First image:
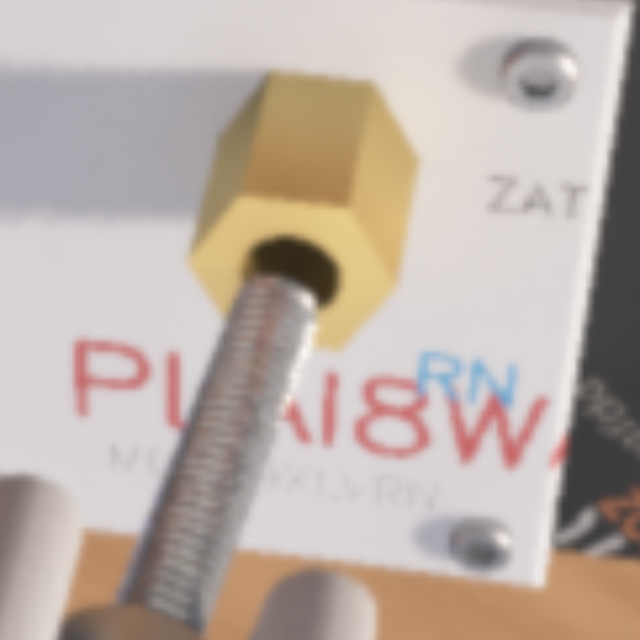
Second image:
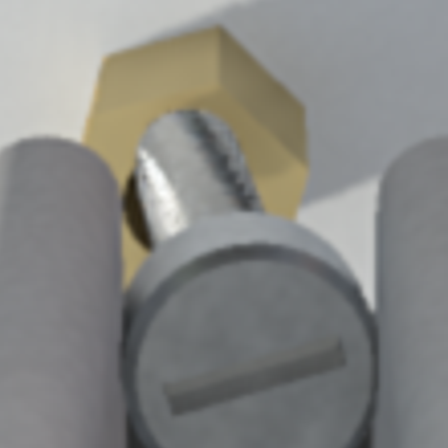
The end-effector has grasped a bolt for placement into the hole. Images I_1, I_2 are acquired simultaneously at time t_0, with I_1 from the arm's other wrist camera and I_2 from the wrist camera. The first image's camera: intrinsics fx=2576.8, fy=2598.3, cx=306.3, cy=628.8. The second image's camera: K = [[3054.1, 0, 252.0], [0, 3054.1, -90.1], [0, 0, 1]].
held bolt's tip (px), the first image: [276, 307]
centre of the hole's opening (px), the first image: [291, 275]
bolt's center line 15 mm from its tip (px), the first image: [219, 459]
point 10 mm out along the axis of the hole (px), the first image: [269, 376]
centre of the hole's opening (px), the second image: [184, 203]
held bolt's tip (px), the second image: [186, 158]
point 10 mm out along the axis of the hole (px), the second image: [180, 258]
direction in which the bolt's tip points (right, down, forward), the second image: [-0.10, -0.16, 0.98]
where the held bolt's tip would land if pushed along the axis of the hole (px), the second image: [187, 156]
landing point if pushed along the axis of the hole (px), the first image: [277, 303]

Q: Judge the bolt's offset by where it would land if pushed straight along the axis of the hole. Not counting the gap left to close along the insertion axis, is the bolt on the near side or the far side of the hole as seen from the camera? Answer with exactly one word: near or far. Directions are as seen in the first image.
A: far

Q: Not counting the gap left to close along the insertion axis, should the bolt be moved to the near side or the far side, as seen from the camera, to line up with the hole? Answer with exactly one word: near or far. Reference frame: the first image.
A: near

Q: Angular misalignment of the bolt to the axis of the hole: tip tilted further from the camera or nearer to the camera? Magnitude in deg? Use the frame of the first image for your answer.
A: 1° nearer

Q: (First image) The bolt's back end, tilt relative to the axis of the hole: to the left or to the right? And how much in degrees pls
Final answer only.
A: 6° left
